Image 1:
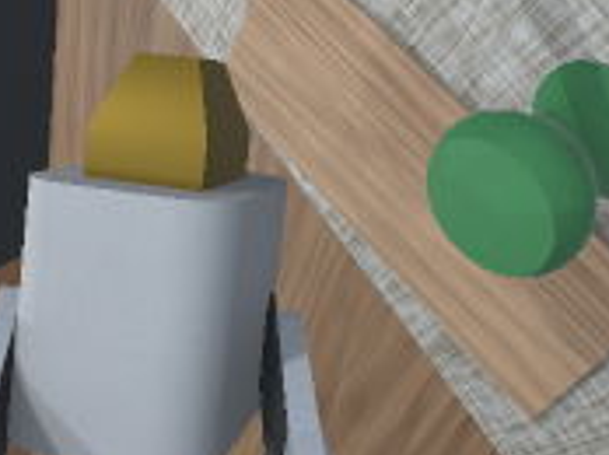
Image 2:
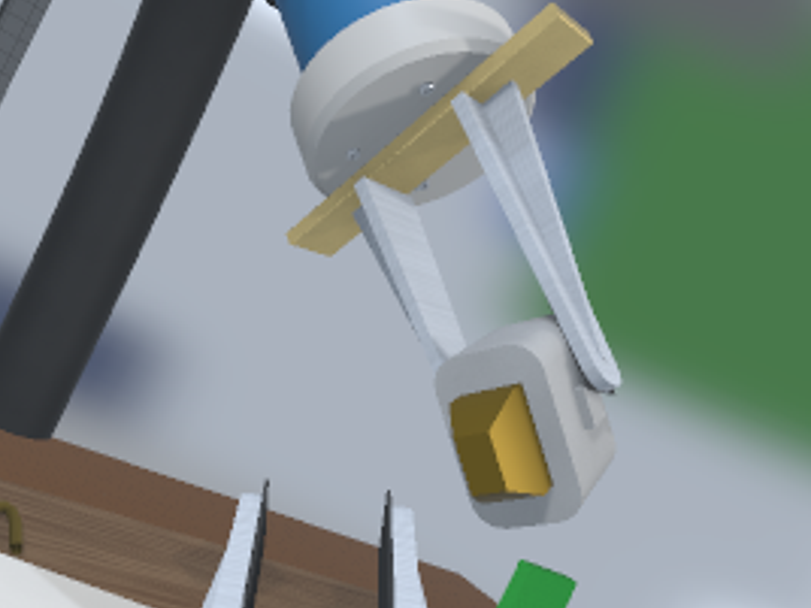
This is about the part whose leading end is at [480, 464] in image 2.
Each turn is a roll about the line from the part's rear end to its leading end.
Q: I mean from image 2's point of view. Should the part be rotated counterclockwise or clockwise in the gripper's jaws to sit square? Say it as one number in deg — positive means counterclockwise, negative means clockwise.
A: 18

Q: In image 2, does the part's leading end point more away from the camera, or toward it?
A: toward

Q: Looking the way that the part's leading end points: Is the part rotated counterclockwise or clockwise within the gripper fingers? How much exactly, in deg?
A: counterclockwise, 18 degrees

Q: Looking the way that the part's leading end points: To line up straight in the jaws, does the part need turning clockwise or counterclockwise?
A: clockwise

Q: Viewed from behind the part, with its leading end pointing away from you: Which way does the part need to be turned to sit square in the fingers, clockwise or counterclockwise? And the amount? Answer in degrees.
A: clockwise, 18 degrees
